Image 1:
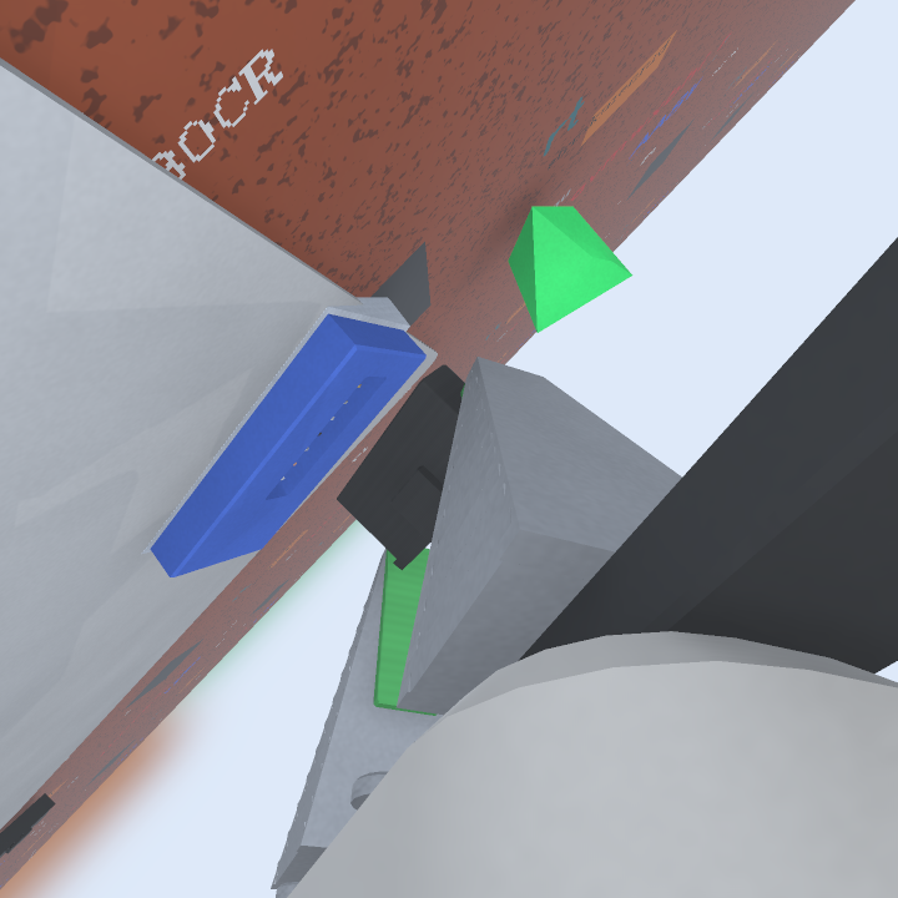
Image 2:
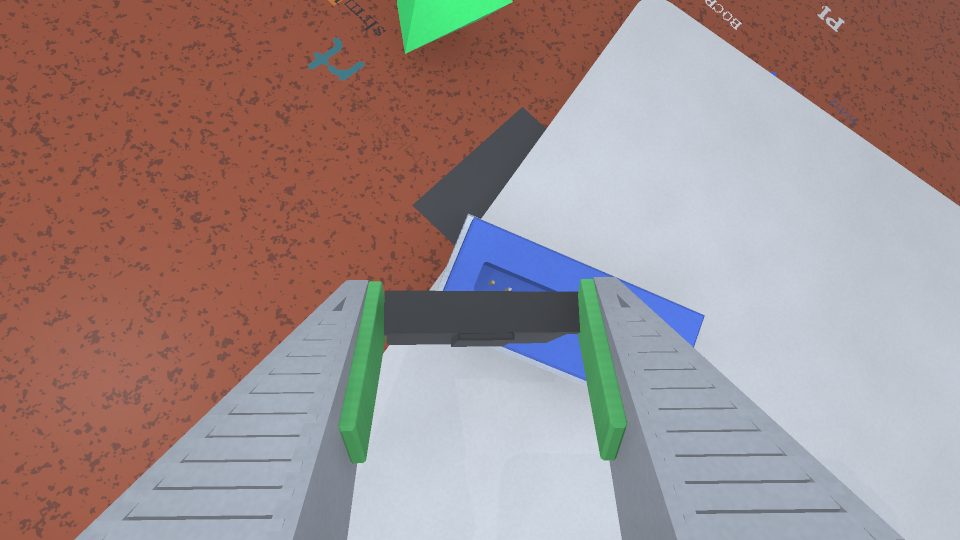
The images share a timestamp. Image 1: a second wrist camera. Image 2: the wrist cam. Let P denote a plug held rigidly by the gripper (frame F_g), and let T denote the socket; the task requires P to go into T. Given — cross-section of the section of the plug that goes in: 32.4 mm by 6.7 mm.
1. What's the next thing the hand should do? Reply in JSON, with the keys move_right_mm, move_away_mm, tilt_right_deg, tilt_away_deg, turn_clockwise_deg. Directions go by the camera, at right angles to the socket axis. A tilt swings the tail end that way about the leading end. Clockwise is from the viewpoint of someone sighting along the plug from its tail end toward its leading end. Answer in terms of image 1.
{"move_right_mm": -8.2, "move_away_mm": 17.6, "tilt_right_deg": -6, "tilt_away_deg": -10, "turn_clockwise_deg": 23}

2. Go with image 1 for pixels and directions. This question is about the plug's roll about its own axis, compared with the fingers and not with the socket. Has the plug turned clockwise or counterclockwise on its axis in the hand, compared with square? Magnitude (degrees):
Counterclockwise, 2°

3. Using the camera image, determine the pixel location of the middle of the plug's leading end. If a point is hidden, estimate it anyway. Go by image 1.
(385,437)

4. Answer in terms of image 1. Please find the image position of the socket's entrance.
(324,440)

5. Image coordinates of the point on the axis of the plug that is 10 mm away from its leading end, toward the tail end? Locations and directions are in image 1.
(431,482)

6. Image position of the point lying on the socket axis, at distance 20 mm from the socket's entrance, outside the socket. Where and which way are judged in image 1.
(390,521)

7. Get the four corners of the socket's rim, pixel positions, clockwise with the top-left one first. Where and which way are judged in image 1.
(366,376), (387,377), (288,495), (263,500)

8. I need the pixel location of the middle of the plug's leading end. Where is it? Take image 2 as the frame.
(469,327)

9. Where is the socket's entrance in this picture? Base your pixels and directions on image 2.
(544,303)

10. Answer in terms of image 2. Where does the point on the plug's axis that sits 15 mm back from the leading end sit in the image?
(484,313)

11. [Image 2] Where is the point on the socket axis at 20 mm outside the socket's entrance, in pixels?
(570,300)

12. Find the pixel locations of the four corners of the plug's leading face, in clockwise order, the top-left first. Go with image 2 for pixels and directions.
(386,310), (545,310), (548,343), (386,345)

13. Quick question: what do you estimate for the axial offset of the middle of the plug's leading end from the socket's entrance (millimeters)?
13.0 mm

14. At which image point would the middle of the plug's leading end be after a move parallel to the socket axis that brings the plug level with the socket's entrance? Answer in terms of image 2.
(462,326)

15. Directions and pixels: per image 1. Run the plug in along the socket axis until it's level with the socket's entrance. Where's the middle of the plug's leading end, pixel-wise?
(335,378)
